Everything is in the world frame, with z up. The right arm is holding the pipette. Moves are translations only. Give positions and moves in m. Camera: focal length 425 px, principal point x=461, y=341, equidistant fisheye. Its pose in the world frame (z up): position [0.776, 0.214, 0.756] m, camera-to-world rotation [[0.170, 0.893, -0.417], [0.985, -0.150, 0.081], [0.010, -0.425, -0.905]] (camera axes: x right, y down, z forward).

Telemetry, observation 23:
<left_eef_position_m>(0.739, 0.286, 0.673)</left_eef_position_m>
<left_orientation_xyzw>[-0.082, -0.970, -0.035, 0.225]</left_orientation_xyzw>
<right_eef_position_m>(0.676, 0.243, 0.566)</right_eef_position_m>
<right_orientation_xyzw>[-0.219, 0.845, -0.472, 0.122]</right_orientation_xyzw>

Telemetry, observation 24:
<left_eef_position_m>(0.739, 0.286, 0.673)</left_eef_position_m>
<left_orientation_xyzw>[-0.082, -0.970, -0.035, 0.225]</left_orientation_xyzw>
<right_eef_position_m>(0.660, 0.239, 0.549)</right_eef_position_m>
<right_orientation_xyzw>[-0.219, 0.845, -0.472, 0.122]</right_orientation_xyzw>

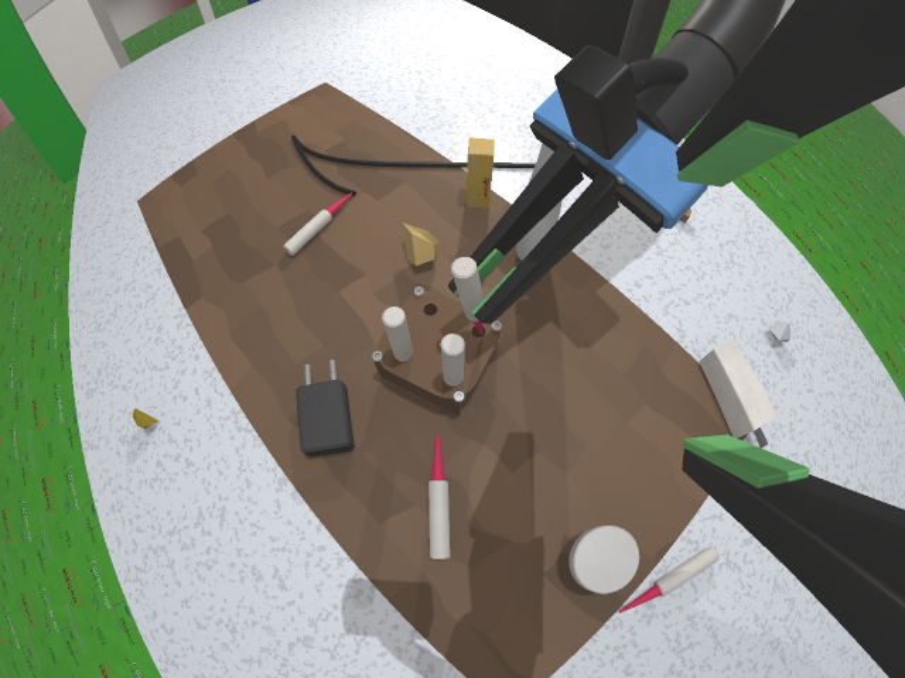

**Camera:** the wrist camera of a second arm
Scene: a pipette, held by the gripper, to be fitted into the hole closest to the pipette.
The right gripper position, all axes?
(0.660, 0.239, 0.549)
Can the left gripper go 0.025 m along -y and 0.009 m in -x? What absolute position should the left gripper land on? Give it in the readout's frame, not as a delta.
(0.730, 0.261, 0.673)
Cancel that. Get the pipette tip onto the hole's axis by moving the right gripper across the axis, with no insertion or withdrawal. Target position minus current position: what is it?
(-0.003, -0.001, 0.000)
